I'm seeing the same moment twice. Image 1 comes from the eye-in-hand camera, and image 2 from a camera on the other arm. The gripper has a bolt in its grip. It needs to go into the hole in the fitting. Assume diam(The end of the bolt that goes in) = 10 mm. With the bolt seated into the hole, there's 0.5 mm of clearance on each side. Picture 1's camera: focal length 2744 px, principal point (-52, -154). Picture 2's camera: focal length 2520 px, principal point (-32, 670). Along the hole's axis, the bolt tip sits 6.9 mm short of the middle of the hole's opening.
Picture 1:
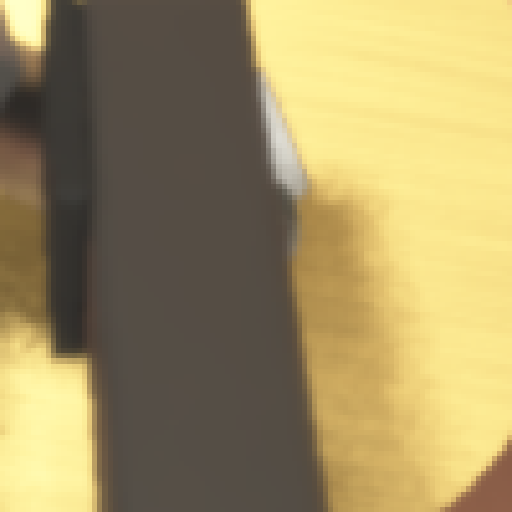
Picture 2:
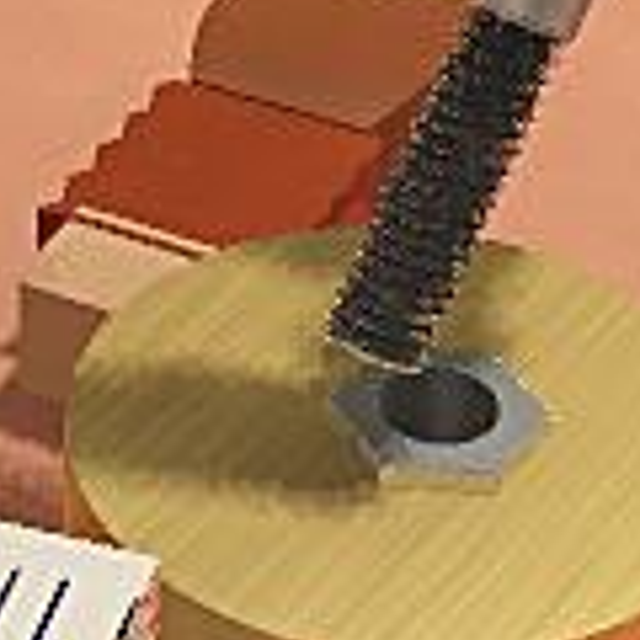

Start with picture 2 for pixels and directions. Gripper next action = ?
Swing the bolt's tail end 17° left and 27° towards the camera, pivoting on its tip. Shift the bolt 6.6 mm right and 2.0 mm away from the camera. Then push it straight in.
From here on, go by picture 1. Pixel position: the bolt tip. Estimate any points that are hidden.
(245, 231)
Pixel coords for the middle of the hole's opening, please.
(187, 165)
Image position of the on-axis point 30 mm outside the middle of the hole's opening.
(223, 130)
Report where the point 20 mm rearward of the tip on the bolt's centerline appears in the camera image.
(129, 174)
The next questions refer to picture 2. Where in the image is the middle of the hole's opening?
(438, 405)
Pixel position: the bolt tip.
(370, 351)
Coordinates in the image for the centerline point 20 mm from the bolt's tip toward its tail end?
(466, 137)
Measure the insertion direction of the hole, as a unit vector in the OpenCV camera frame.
[0.02, 0.70, 0.71]
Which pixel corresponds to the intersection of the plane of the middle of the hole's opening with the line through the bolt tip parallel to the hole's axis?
(363, 412)
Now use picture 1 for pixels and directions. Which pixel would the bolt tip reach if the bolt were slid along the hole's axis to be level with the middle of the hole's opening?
(236, 236)
